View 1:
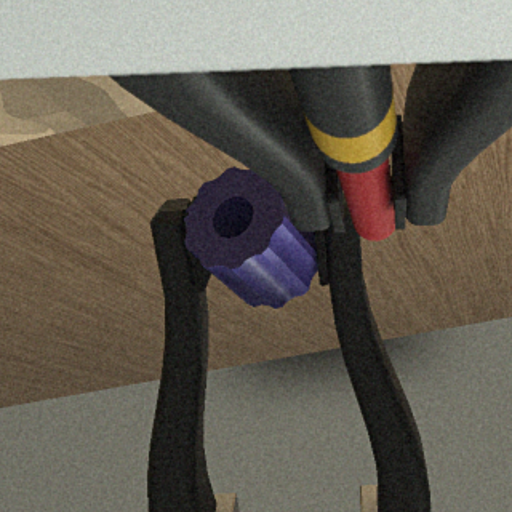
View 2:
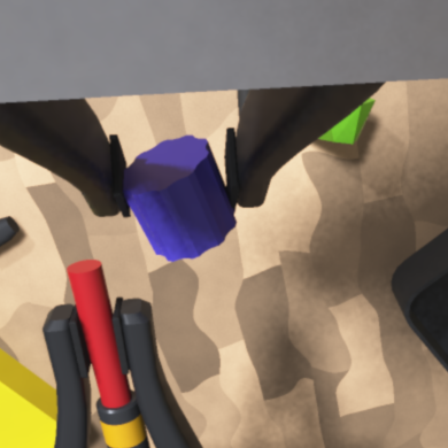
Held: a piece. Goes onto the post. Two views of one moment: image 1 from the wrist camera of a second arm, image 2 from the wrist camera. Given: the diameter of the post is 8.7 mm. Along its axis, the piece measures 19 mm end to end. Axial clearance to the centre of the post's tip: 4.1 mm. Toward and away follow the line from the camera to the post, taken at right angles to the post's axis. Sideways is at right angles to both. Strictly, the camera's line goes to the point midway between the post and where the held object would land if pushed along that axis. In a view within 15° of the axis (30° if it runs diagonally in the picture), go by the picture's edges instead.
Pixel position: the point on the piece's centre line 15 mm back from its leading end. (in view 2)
[170, 178]
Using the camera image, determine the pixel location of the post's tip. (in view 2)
[84, 266]
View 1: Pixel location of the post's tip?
[375, 218]
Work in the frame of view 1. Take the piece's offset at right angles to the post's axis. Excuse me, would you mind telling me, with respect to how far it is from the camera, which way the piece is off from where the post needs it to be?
Too far from the camera
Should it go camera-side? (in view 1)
Yes.
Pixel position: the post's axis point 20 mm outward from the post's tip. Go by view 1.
[381, 248]
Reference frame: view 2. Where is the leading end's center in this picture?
[194, 231]
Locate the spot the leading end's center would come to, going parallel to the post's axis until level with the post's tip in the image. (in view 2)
[197, 247]
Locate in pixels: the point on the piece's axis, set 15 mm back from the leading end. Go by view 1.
[268, 253]
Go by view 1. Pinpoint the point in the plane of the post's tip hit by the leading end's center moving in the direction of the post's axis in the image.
[227, 210]
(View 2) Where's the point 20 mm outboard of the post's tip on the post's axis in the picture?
[63, 183]
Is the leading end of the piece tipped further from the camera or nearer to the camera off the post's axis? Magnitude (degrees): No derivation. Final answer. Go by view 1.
further, 19°
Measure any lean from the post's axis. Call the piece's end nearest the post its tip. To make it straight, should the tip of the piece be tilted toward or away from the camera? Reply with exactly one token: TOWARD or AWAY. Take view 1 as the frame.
TOWARD
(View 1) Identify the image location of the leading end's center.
[232, 217]
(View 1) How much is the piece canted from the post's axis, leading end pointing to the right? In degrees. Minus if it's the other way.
-9
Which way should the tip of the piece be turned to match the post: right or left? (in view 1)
Right
